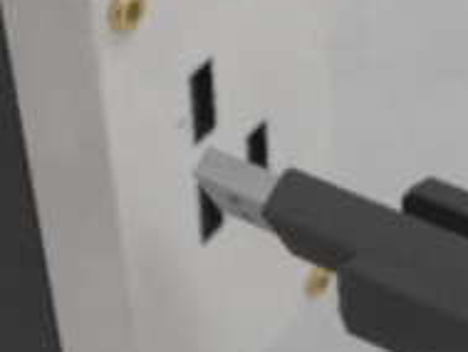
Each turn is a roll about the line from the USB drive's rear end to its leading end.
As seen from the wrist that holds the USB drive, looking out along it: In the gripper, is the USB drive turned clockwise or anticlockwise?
anticlockwise
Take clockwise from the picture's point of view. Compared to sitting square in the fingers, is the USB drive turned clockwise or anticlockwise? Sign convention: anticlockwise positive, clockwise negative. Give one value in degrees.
+26.4
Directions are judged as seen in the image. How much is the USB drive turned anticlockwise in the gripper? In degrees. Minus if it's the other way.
+26.4
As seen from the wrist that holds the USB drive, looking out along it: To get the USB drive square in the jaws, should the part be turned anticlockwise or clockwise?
clockwise
